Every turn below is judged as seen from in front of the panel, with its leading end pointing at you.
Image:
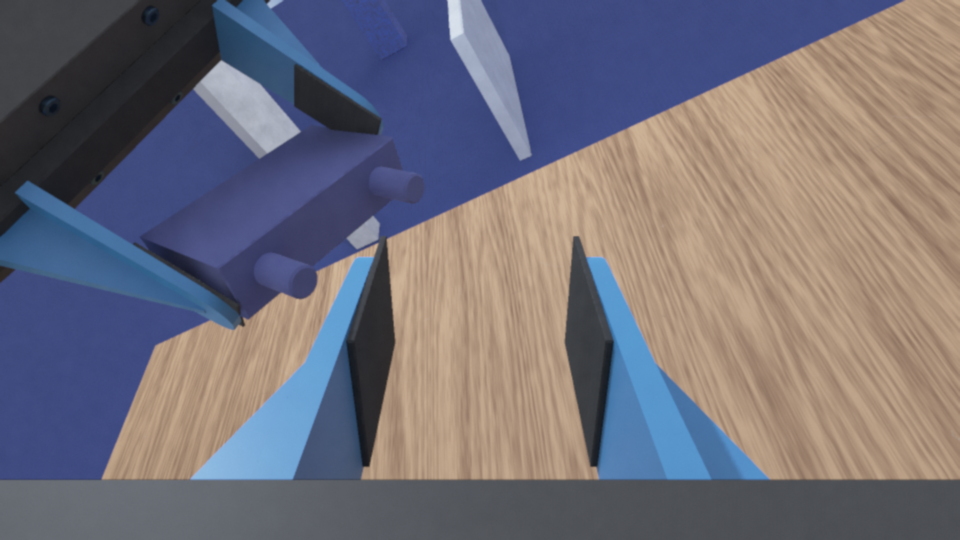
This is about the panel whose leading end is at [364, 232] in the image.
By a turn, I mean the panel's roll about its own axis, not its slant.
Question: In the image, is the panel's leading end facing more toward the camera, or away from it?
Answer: toward
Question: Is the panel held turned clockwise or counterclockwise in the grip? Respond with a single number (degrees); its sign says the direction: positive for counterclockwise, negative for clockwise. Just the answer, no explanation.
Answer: -14.7
